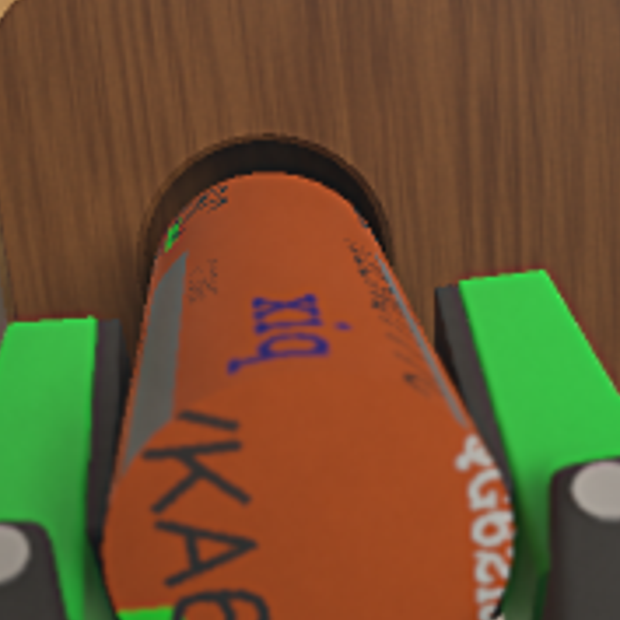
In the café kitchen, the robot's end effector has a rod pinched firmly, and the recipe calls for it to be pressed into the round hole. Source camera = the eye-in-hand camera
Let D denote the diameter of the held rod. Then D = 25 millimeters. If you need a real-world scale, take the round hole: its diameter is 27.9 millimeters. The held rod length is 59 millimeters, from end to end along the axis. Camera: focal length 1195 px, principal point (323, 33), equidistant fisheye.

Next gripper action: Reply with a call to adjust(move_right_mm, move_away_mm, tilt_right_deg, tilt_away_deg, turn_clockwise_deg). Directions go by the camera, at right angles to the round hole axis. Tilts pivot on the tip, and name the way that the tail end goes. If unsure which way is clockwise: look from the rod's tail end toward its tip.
adjust(0.0, -0.3, 0, 0, 0)

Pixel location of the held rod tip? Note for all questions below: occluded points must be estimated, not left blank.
(268, 286)

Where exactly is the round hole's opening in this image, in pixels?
(265, 260)

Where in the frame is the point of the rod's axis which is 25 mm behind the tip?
(281, 368)

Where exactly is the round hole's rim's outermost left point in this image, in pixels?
(145, 276)

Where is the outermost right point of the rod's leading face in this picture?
(383, 269)

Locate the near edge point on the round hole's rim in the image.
(248, 142)

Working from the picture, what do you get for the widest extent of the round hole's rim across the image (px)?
241

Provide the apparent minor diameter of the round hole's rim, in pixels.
230

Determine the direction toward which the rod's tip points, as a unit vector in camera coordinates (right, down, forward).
[-0.09, -0.08, 0.99]

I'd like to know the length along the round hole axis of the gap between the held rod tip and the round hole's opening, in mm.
9.5

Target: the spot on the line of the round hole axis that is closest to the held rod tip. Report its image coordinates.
(268, 284)

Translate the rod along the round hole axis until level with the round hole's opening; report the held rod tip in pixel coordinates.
(265, 263)
